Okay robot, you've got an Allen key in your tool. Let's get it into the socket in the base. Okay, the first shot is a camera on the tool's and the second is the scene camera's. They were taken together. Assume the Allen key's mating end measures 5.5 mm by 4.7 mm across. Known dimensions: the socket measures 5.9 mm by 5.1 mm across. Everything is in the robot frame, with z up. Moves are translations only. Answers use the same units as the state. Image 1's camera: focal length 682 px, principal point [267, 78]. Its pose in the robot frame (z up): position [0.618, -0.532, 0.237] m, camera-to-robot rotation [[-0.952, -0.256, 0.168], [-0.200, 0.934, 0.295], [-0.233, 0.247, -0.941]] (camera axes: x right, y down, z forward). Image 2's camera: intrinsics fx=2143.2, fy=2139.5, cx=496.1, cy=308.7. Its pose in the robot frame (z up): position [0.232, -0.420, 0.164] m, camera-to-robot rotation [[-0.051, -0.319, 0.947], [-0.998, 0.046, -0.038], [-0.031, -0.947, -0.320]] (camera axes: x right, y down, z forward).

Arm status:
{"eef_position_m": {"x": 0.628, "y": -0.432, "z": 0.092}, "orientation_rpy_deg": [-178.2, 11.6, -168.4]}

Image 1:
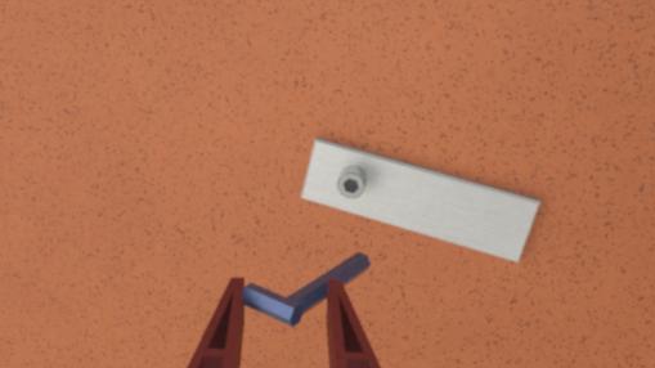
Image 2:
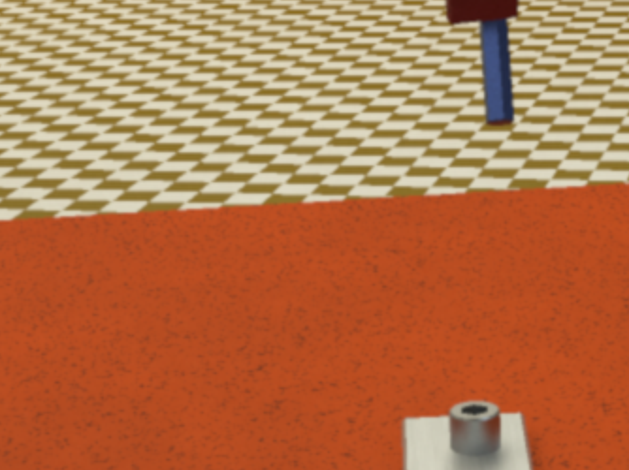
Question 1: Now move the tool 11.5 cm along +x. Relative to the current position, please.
{"x": 0.115, "y": 0.000, "z": 0.000}
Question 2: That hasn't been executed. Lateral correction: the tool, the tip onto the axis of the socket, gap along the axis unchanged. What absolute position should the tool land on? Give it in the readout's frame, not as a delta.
{"x": 0.637, "y": -0.426, "z": 0.092}
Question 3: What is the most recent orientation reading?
[-178.2, 11.6, -168.4]
